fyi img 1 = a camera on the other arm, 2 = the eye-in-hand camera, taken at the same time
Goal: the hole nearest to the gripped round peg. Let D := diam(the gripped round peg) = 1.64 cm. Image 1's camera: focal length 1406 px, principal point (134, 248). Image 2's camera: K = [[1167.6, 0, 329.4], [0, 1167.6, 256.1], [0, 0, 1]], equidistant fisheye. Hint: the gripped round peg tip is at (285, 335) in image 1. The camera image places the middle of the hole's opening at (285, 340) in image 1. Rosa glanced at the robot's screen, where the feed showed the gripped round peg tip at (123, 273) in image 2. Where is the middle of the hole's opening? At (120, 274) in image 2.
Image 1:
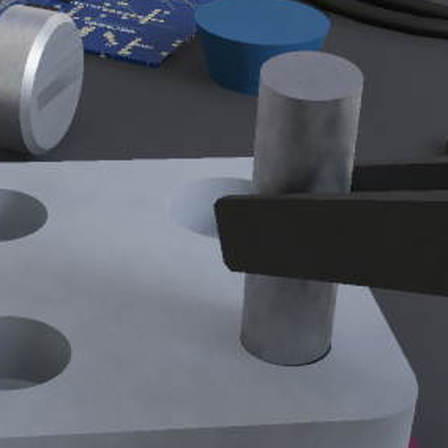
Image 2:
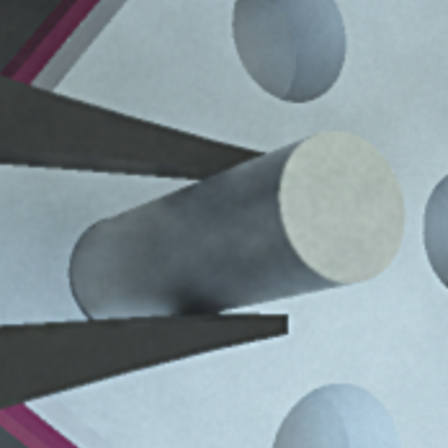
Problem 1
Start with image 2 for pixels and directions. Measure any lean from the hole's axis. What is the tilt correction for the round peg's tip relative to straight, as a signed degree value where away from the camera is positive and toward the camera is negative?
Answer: -2°

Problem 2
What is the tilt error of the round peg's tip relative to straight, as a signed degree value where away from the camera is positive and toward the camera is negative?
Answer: +2°

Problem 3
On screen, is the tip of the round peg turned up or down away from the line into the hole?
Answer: down

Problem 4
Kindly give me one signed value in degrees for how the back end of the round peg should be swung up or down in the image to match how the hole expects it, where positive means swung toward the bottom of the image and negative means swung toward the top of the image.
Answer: +5°
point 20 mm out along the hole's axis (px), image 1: (296, 245)
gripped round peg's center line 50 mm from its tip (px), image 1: (309, 95)
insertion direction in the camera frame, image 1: [-0.04, 0.86, 0.50]
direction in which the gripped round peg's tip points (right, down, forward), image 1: [-0.01, 0.81, 0.58]
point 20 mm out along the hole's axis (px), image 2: (192, 267)
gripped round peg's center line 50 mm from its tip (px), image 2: (324, 212)
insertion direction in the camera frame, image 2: [-0.62, 0.05, 0.78]
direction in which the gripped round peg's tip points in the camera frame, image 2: [-0.58, 0.14, 0.80]
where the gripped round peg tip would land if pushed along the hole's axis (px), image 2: (120, 274)
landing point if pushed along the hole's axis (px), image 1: (285, 340)

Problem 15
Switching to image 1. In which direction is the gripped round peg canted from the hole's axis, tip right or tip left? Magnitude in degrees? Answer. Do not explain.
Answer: right, 1°

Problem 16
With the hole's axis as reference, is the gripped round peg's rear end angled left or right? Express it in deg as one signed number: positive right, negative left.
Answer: -1
